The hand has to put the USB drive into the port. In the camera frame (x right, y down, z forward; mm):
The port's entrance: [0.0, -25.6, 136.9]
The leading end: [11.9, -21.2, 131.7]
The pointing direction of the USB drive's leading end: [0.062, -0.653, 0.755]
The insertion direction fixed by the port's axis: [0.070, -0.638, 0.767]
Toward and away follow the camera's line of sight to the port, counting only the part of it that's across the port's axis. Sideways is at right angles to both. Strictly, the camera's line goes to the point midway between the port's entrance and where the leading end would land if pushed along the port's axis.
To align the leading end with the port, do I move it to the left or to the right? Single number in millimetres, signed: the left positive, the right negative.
12

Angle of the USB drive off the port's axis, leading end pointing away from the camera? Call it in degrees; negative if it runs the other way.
-1.0

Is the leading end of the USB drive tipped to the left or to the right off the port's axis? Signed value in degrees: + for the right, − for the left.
-0.5
